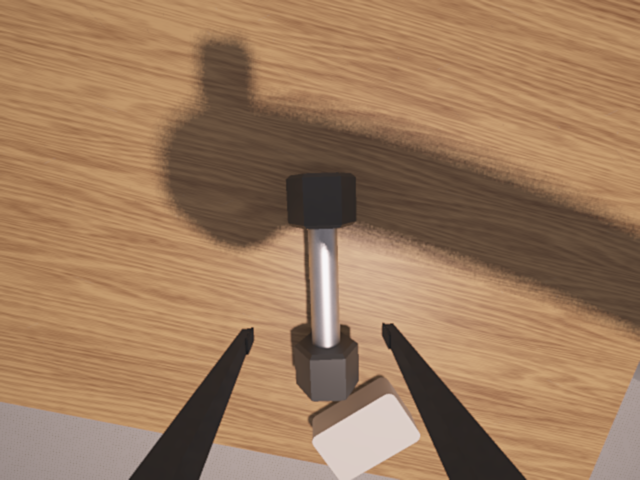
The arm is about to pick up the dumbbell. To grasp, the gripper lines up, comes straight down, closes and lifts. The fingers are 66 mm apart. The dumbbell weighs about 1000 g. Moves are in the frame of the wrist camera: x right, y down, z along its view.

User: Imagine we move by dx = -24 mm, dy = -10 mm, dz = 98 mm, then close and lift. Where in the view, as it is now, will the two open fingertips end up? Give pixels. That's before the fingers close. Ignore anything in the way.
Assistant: (249, 285) and (329, 283)

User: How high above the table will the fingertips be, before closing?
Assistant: 24 mm

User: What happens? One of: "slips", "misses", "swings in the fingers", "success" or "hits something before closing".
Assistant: hits something before closing
